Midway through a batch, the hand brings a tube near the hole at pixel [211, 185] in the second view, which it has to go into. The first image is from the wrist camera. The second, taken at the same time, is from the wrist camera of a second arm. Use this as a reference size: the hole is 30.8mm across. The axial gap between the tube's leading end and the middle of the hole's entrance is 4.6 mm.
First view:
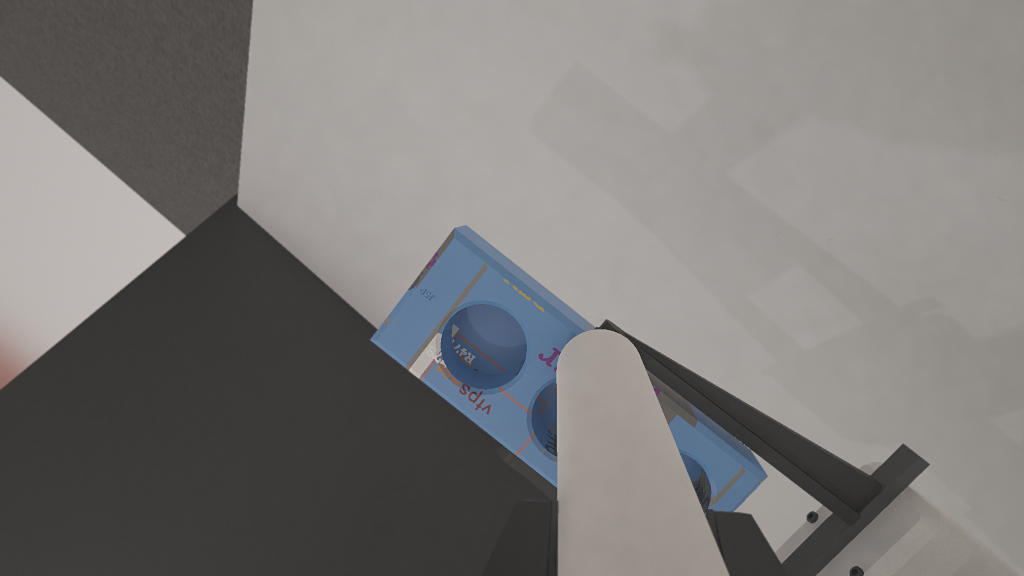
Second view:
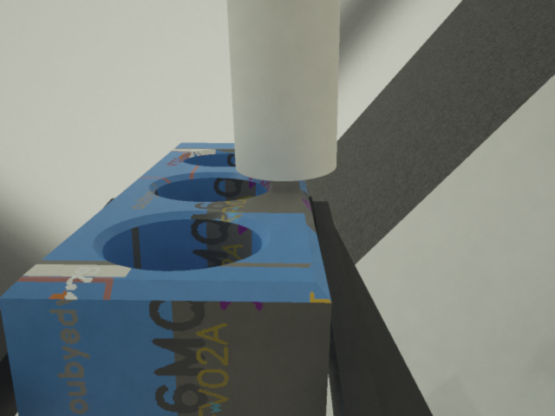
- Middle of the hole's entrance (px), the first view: (574, 421)
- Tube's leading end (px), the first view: (599, 370)
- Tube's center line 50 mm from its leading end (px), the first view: (612, 438)
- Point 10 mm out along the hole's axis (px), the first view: (574, 431)
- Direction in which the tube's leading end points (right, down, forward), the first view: [0.07, -0.22, 0.97]
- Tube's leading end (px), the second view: (285, 165)
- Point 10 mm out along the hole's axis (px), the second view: (210, 149)
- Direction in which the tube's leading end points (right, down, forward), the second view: [0.02, 0.93, 0.37]
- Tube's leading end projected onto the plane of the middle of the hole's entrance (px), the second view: (285, 181)
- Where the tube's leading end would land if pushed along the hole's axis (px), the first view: (599, 366)
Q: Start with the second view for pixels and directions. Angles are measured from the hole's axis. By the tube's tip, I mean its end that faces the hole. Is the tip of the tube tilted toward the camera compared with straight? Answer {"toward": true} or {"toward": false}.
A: {"toward": false}
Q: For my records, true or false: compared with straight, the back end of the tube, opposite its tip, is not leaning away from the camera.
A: True
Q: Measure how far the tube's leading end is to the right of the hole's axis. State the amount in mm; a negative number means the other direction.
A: 20.9
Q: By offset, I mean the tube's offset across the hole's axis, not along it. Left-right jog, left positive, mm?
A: 20.9 mm
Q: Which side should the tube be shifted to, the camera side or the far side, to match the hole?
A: The camera side, 4.7 mm.
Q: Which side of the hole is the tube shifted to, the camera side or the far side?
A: The far side, 4.7 mm.
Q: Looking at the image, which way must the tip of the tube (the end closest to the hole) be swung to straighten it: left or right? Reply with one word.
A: left
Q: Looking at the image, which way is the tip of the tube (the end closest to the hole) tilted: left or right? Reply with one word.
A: right
